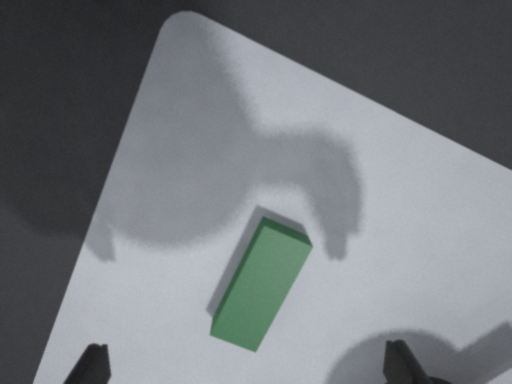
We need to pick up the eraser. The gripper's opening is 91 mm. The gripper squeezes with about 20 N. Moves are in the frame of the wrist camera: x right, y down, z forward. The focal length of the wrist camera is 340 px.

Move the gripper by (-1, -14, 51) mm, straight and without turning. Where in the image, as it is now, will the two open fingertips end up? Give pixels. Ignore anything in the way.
(153, 278) and (341, 276)

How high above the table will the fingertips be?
-7 mm

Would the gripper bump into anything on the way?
Yes

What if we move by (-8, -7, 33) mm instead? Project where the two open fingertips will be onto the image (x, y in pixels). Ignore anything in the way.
(124, 304) and (336, 302)

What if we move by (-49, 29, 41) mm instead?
(40, 379) and (243, 376)

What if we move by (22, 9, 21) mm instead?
(188, 354) and (418, 351)

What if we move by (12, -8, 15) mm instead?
(159, 317) and (399, 314)

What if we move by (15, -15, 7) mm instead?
(160, 306) and (416, 304)

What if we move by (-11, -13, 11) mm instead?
(92, 307) and (343, 305)

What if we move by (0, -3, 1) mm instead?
(111, 349) and (382, 345)

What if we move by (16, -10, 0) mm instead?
(157, 328) and (430, 325)
